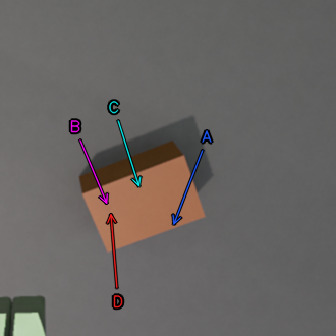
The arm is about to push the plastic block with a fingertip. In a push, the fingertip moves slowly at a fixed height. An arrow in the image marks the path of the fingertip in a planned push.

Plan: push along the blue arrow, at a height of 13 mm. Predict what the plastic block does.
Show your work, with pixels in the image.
The push goes from (202, 150) to (174, 223).
In the image, it goes mostly down.
The center of mass is at (140, 196).
The push's line passes right of the center of mass.
Pushing down, right of the center of mass, turns it clockwise.
Answer: It slides, and turns clockwise by about 30° (seen from above).
